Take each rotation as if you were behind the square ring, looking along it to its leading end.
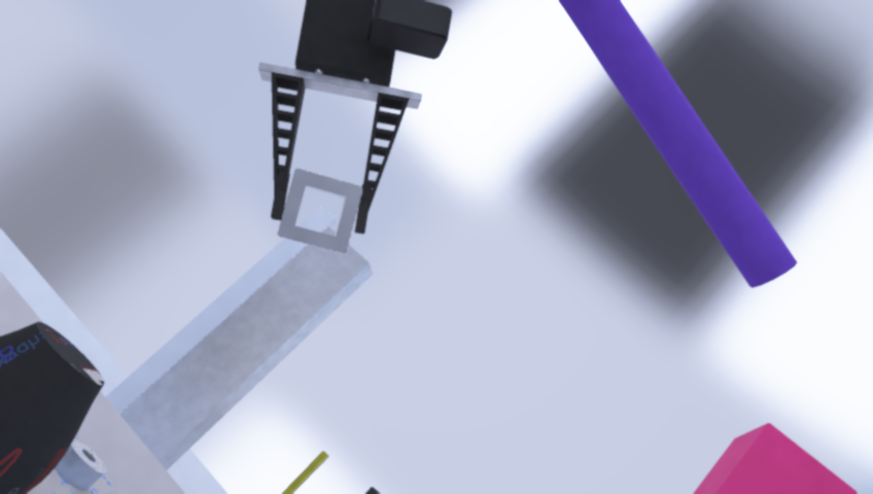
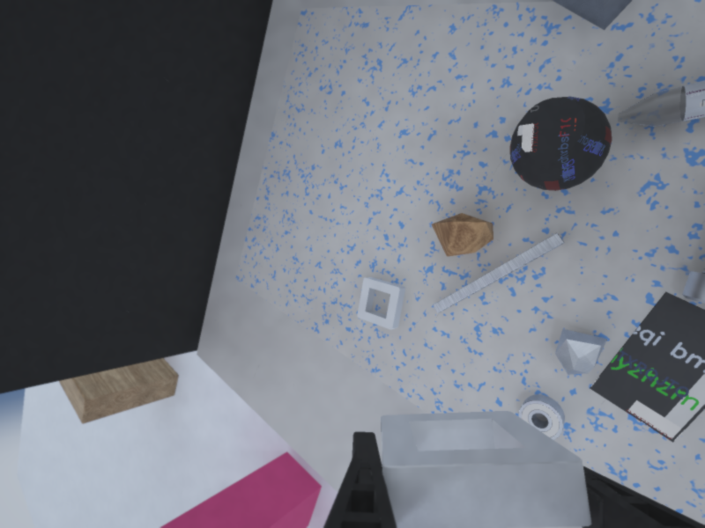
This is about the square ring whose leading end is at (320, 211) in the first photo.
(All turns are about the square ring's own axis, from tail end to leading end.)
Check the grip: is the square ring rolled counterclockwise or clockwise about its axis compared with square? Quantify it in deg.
Counterclockwise, 6°
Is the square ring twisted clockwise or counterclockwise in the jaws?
Counterclockwise
